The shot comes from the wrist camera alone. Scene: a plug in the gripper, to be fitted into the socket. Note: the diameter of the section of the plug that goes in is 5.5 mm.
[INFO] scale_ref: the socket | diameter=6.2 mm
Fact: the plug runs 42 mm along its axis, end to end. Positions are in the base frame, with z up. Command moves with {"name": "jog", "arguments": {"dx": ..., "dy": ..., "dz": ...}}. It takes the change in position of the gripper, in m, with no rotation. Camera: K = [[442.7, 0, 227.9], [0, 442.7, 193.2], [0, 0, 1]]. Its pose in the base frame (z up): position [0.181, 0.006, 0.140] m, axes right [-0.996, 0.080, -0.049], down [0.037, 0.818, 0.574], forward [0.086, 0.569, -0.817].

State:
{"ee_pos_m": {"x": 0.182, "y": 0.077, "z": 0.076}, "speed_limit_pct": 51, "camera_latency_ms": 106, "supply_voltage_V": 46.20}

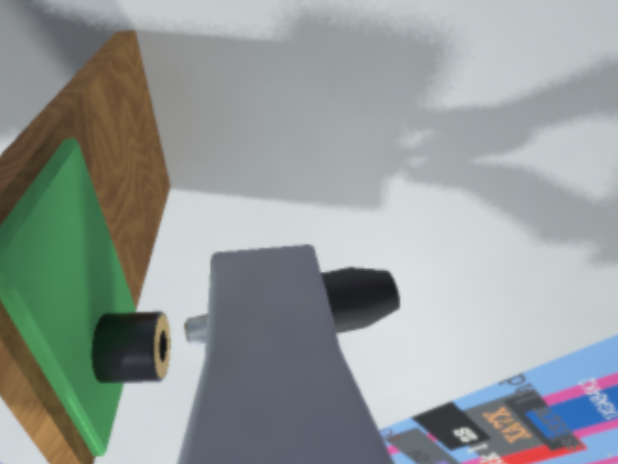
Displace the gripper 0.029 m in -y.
{"name": "jog", "arguments": {"dx": 0.000, "dy": -0.029, "dz": 0.000}}
